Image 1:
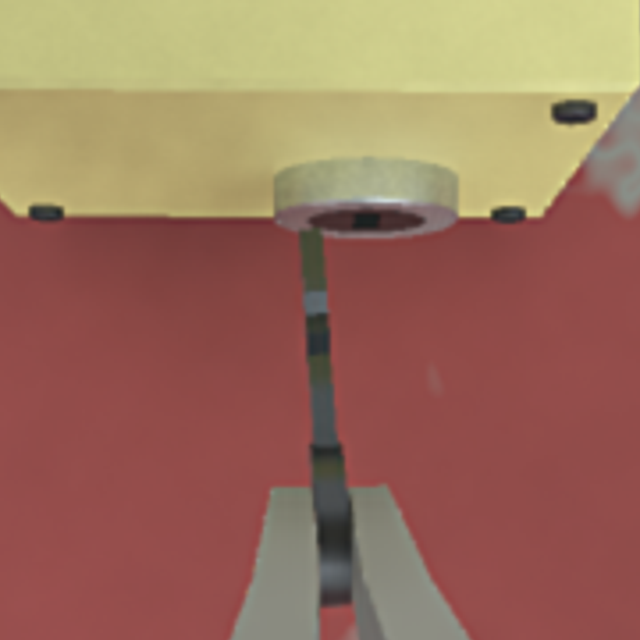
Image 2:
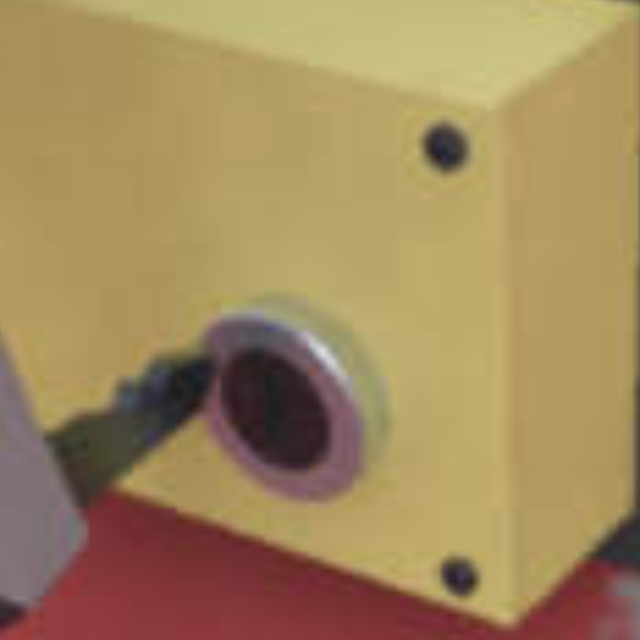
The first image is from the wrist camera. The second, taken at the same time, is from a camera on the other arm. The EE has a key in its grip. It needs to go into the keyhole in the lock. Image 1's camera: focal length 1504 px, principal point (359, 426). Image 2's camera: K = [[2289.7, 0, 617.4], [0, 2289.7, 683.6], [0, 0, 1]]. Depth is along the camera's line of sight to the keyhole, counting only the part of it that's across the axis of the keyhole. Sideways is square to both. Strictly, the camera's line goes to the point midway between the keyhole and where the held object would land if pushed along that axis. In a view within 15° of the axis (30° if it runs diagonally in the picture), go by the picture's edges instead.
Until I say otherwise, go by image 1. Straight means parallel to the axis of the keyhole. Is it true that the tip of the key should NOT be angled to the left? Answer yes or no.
yes
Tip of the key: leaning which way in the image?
Left
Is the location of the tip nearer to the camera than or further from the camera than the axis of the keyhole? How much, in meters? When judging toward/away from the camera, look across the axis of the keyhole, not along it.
0.0054 m nearer
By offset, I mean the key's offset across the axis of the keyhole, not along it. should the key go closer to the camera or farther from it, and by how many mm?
farther from the camera, 5.4 mm
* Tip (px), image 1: (310, 230)
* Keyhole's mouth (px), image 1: (366, 221)
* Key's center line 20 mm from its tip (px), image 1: (321, 402)
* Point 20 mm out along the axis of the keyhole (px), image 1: (367, 388)
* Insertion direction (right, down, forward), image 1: [0.00, -1.00, 0.07]
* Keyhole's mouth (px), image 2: (275, 410)
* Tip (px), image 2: (206, 358)
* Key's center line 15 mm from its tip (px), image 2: (120, 428)
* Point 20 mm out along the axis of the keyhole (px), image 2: (153, 501)
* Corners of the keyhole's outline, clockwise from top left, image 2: (259, 370), (284, 377), (290, 450), (266, 442)
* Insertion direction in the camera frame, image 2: [0.49, -0.52, 0.70]
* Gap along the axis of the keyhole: 0.0022 m
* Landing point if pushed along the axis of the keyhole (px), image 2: (218, 350)
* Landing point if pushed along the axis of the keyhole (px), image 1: (310, 211)
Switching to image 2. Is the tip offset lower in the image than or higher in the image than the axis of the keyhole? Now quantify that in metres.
0.0084 m higher
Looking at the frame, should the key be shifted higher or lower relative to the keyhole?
Lower
